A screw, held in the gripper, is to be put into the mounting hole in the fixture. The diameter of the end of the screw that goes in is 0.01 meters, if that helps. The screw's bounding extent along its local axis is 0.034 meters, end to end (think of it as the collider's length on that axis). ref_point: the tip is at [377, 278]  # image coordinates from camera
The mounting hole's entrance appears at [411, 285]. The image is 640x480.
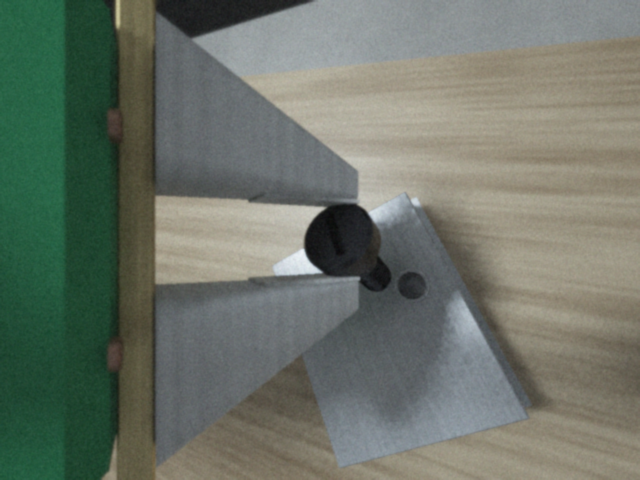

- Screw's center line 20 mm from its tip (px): [355, 254]
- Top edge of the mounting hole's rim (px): [410, 271]
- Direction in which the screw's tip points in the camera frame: [0.46, 0.42, 0.78]
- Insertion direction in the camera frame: [0.43, 0.17, 0.88]
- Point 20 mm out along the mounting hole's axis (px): [402, 283]
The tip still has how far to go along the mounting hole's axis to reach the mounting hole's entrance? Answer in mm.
Unclear when looking along the axis: probably 27 to 41 mm. A look from the side would settle it.
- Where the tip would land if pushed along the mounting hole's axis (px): [397, 282]
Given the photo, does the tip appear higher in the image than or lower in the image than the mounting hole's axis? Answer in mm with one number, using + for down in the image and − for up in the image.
-1.3
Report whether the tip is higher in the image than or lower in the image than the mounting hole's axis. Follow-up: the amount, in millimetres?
1.3 mm higher
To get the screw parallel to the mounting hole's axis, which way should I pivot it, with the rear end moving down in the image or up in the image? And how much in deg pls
16° down
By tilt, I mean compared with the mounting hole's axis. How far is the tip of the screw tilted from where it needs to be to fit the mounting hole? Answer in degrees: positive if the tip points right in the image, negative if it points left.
+3°
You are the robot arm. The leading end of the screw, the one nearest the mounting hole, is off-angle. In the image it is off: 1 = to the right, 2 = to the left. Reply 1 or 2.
1
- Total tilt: 16°
